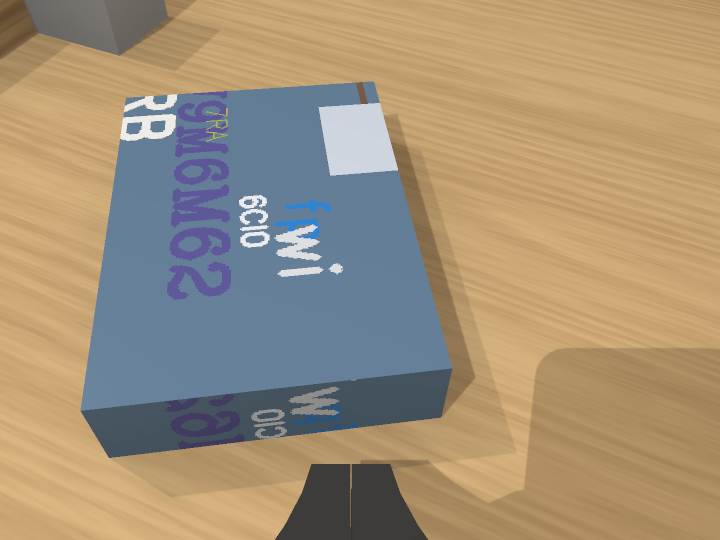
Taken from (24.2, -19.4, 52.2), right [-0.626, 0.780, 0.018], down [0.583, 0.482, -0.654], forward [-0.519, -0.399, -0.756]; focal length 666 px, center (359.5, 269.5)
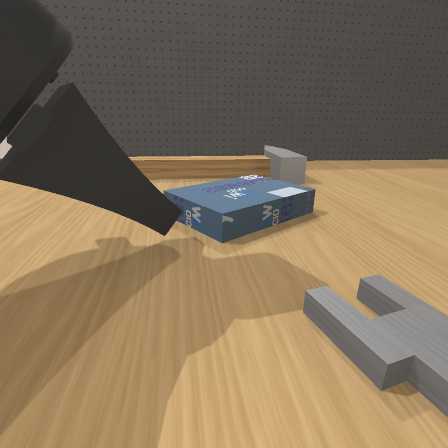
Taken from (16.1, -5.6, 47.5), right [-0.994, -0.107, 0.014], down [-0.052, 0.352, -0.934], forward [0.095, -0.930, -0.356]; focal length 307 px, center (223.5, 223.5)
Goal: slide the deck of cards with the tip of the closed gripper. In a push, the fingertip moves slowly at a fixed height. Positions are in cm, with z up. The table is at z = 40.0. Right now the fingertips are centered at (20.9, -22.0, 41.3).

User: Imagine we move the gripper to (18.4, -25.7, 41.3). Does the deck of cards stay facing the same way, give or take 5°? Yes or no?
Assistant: Yes

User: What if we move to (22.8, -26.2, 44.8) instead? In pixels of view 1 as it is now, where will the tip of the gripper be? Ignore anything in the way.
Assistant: (24, 326)
